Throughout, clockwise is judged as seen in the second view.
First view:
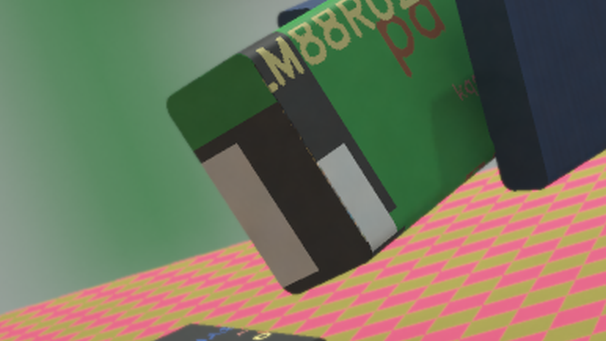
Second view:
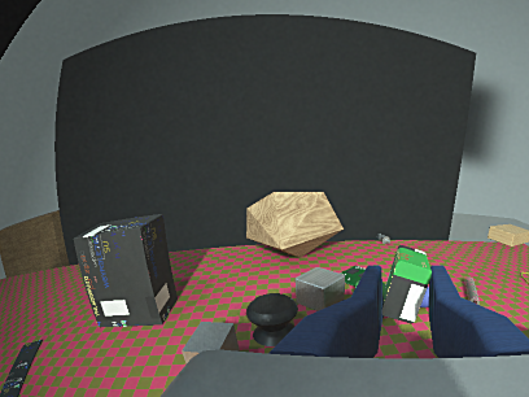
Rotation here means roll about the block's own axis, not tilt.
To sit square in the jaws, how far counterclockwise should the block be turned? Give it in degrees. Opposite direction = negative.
18

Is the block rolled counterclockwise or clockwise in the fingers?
Clockwise
